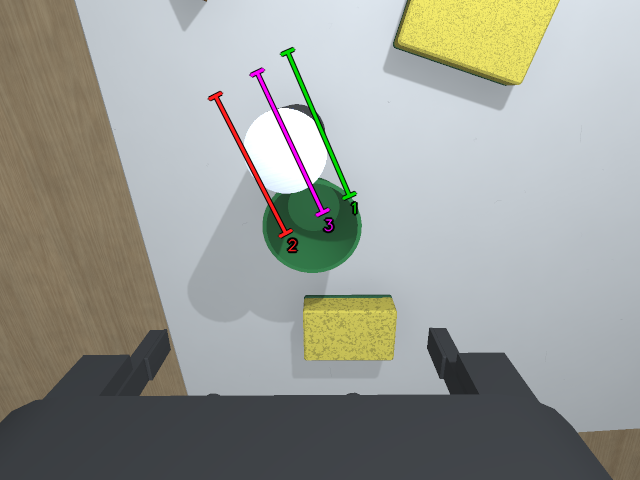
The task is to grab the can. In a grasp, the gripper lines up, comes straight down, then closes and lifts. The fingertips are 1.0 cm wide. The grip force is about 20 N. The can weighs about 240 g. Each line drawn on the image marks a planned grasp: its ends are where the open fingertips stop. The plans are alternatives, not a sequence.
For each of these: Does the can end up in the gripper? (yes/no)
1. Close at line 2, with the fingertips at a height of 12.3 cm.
no
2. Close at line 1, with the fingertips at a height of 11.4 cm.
no
